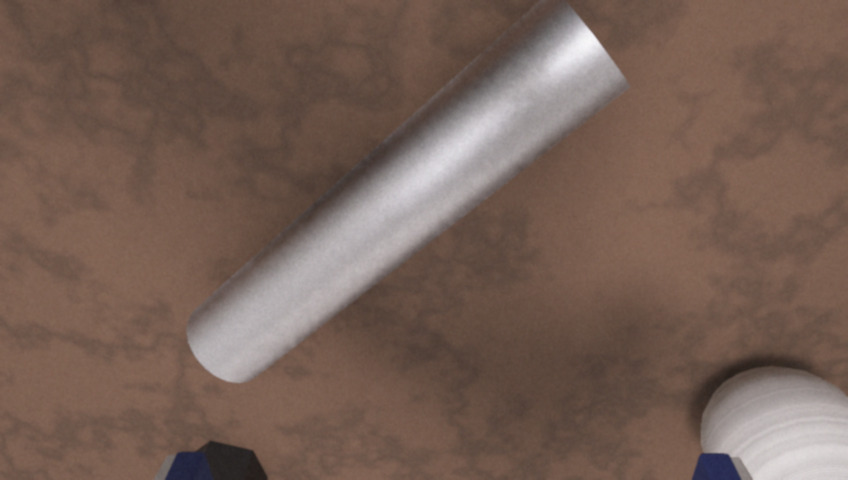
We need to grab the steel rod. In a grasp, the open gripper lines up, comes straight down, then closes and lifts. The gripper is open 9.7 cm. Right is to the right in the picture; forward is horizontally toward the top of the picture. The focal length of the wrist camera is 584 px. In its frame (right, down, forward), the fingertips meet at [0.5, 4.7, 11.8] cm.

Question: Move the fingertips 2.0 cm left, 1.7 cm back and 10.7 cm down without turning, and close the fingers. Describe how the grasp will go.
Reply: A finger hits the steel rod on the way in.

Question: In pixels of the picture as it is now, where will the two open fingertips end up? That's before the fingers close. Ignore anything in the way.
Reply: [264, 258] and [521, 256]
